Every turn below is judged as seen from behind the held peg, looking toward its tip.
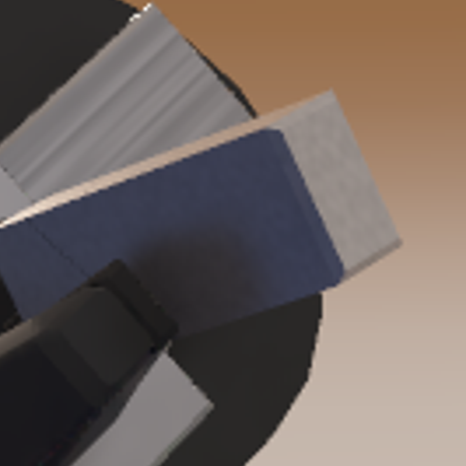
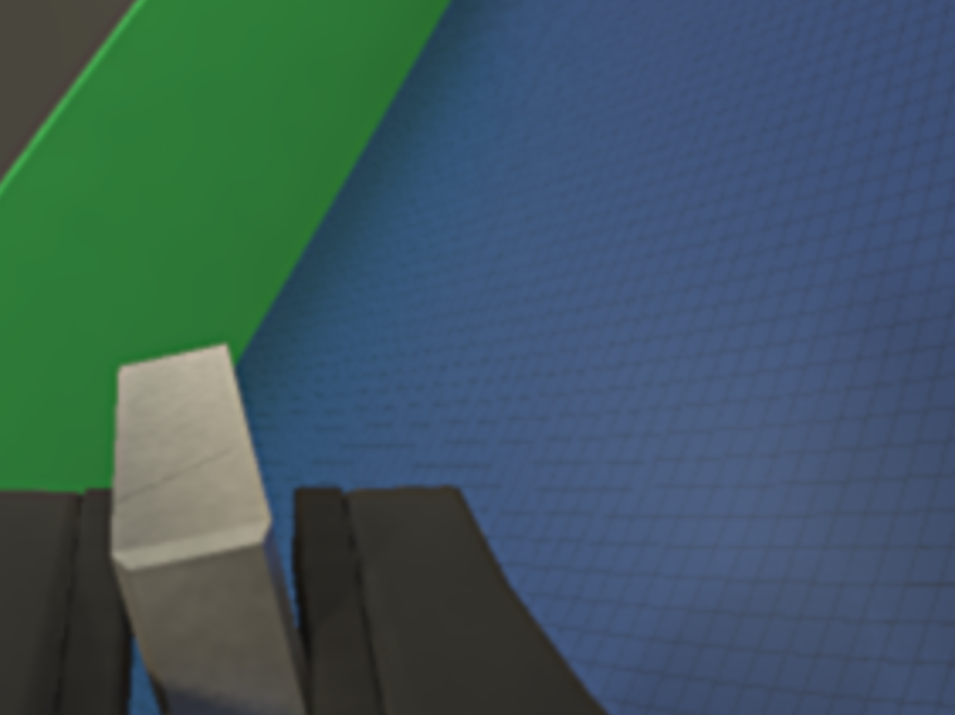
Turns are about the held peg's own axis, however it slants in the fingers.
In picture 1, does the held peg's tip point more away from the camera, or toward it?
toward

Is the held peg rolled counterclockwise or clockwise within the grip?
counterclockwise
